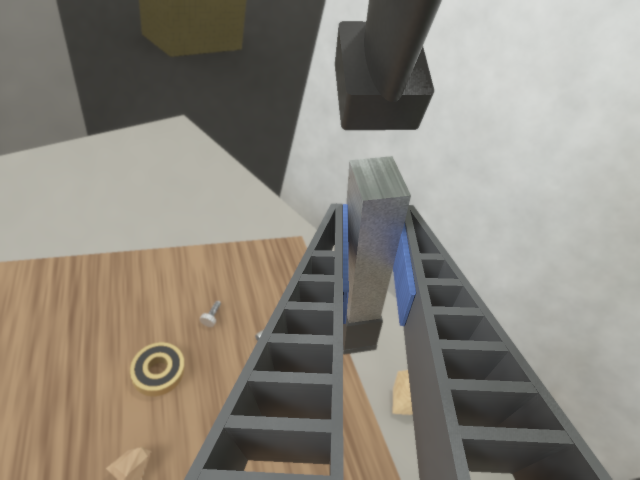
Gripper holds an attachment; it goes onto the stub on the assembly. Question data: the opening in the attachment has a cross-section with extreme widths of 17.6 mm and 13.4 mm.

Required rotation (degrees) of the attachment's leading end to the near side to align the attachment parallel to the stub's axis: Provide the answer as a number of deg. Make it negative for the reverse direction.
15.6
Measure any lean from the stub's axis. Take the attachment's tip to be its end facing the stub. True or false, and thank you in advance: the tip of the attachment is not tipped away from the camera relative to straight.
False
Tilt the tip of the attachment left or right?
Right
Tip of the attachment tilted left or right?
Left
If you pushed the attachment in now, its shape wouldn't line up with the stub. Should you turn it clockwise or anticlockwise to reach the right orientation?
Turn it anticlockwise.
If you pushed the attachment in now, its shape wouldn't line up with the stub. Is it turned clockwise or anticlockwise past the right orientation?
It's turned clockwise past it.
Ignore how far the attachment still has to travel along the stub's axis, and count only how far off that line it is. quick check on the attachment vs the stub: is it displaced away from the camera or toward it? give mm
away from the camera, 6.1 mm
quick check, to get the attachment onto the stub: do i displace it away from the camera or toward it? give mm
toward the camera, 6.1 mm
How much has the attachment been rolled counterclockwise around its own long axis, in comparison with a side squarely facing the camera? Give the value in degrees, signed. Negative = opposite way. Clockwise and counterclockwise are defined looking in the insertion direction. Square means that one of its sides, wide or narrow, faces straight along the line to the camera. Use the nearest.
17.0
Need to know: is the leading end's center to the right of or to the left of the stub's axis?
left
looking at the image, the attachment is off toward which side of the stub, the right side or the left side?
the left side
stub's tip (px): [378, 176]
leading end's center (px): [374, 94]
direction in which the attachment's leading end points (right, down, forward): [-0.05, 0.42, 0.91]
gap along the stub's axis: 18.9 mm
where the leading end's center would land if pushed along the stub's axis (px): [367, 161]
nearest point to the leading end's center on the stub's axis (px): [388, 109]
